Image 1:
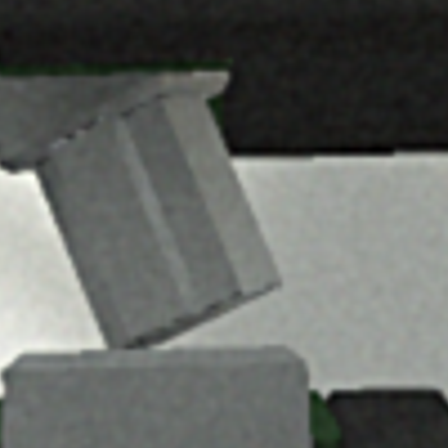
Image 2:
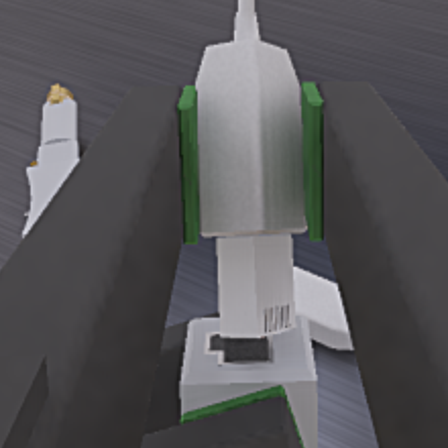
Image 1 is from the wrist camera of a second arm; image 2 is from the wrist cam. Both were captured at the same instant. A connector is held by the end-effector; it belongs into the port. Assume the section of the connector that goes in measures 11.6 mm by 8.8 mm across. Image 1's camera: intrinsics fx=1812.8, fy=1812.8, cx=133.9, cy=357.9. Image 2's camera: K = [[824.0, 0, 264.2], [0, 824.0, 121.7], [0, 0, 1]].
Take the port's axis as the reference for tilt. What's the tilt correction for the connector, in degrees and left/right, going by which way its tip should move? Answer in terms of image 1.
21° left

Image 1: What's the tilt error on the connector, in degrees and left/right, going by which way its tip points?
21° right

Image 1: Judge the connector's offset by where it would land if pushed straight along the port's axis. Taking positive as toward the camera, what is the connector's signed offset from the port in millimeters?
-2.1 mm

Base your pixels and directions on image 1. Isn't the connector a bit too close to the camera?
No

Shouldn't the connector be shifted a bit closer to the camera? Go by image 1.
Yes

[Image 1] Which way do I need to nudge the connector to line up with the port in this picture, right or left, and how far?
Left, 3.0 mm

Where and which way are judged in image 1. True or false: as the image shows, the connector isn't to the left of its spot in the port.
True

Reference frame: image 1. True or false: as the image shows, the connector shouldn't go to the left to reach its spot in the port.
False
